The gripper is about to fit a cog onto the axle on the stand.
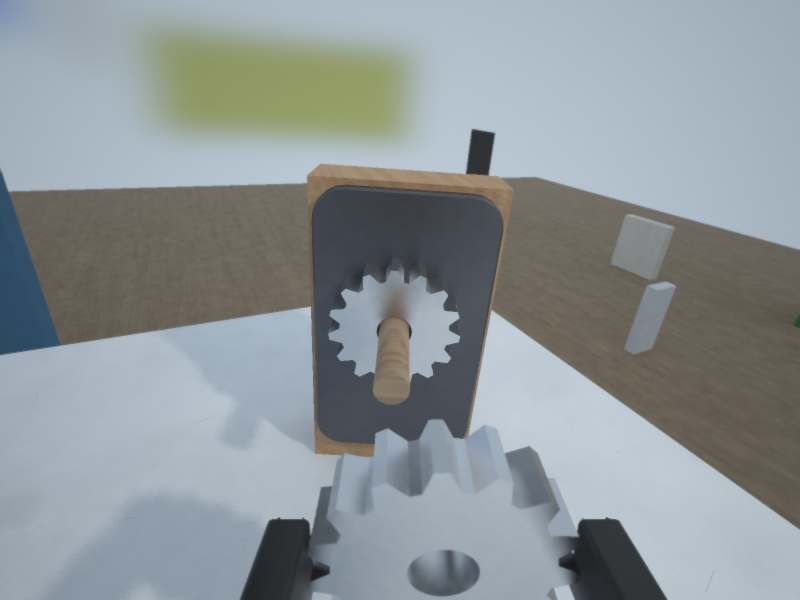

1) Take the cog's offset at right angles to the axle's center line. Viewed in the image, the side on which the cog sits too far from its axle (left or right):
Right

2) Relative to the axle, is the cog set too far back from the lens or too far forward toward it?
Too far forward toward the lens, 2.2 mm.
